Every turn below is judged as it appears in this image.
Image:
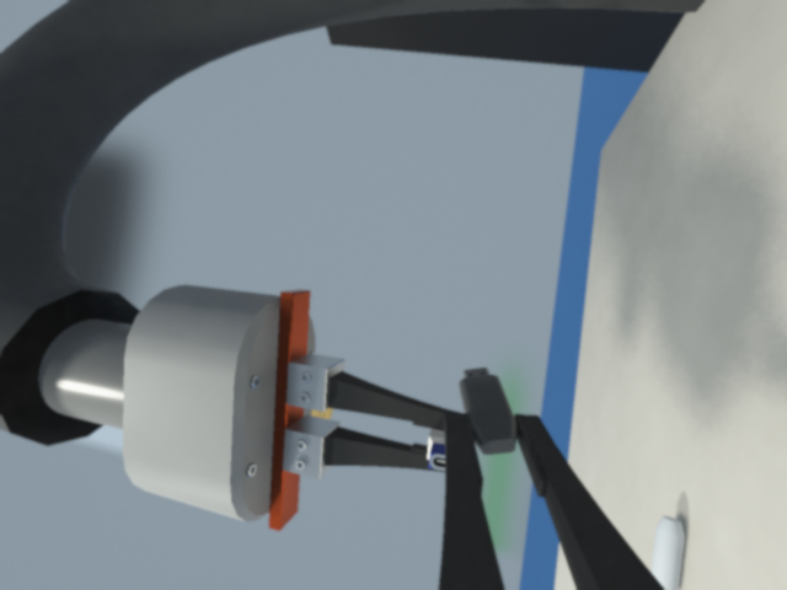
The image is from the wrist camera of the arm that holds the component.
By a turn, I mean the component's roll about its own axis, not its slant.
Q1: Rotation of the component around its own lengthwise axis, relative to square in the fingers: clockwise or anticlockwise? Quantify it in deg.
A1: anticlockwise, 9 deg
